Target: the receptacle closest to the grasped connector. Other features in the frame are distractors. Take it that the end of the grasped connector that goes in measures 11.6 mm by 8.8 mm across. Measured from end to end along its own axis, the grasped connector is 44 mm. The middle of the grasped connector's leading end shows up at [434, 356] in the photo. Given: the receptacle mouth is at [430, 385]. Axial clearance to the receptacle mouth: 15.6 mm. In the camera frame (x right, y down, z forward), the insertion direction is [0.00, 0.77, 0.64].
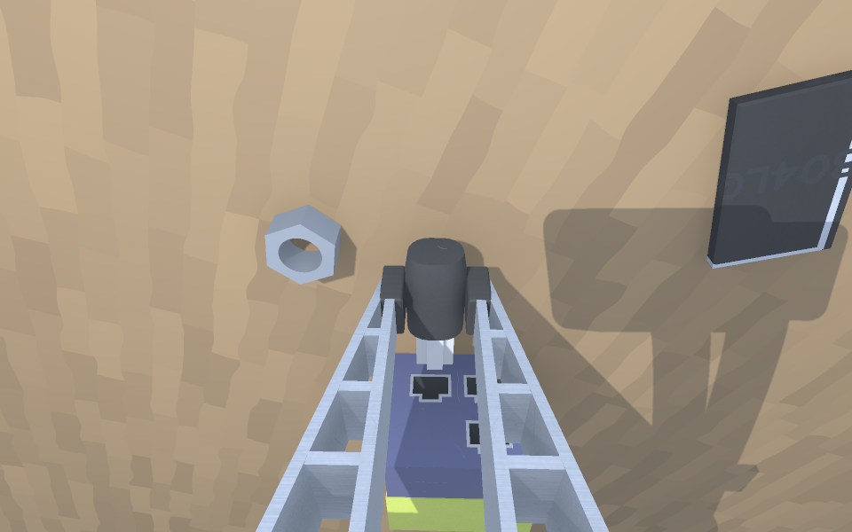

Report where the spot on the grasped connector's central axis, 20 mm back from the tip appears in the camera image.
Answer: [435, 313]
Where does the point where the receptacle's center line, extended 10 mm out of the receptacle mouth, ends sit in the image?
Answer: [430, 367]
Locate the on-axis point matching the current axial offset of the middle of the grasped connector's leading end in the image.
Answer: [430, 356]
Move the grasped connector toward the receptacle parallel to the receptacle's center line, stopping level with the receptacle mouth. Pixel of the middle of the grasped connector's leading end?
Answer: [434, 385]
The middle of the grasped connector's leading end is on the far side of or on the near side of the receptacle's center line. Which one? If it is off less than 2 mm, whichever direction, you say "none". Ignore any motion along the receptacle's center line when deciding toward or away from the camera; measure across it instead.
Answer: none
